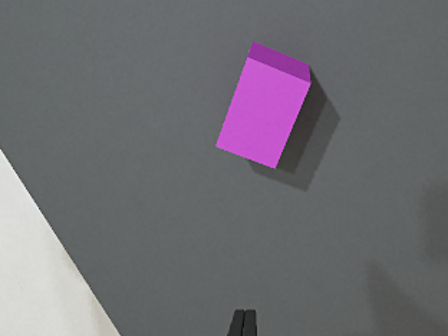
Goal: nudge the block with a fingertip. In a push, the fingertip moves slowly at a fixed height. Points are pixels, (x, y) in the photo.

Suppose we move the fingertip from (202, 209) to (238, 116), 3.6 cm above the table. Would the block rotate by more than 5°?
Yes.
